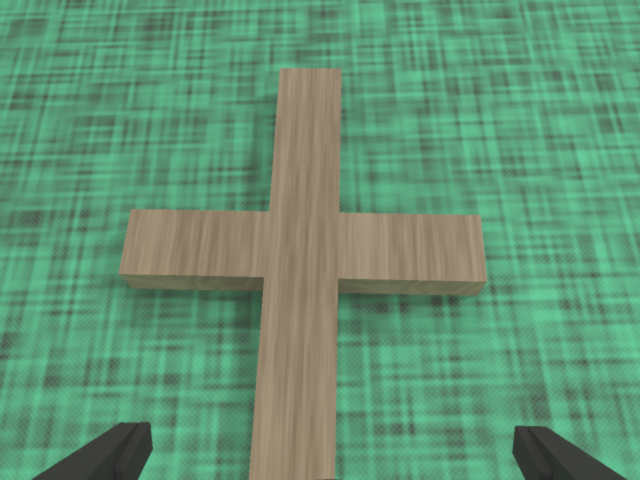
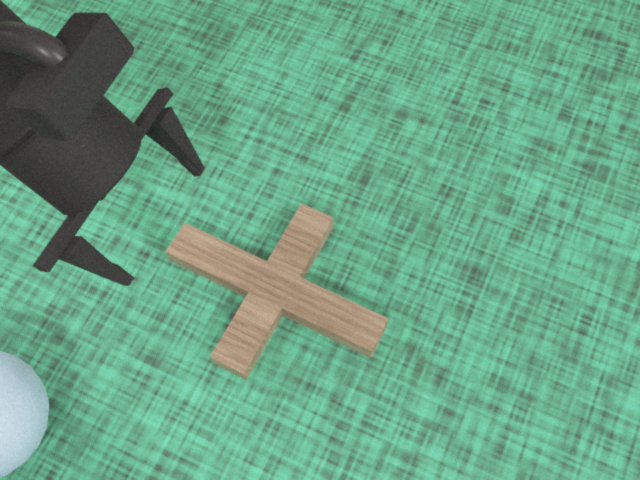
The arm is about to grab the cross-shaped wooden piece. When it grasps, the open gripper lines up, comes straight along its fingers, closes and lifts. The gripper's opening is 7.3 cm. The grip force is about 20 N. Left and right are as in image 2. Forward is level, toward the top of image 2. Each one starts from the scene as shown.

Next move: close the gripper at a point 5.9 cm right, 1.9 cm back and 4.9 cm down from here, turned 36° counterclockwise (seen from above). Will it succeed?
No

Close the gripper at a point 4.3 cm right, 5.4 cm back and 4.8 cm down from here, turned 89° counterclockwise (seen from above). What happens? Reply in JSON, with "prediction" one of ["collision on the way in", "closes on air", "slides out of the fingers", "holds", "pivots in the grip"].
{"prediction": "holds"}

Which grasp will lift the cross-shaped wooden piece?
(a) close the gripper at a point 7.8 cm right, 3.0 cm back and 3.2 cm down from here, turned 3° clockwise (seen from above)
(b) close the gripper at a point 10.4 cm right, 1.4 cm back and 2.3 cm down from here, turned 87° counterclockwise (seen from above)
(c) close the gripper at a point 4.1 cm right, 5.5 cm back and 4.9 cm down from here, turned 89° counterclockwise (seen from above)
(c)

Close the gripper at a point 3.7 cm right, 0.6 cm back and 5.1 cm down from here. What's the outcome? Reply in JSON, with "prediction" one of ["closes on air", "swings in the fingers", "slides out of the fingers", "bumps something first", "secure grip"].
{"prediction": "secure grip"}

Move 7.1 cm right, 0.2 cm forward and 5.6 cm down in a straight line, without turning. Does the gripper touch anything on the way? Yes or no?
Yes

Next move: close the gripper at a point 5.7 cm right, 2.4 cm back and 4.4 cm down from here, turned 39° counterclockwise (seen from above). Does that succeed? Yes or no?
No

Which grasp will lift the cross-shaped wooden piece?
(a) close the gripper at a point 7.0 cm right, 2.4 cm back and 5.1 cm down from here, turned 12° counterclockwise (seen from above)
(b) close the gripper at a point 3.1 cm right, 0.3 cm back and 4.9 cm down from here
(b)

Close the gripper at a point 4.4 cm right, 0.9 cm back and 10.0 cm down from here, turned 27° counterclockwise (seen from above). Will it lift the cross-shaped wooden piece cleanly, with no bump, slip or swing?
No.

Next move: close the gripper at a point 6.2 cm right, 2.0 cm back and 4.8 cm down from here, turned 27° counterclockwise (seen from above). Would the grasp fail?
Yes
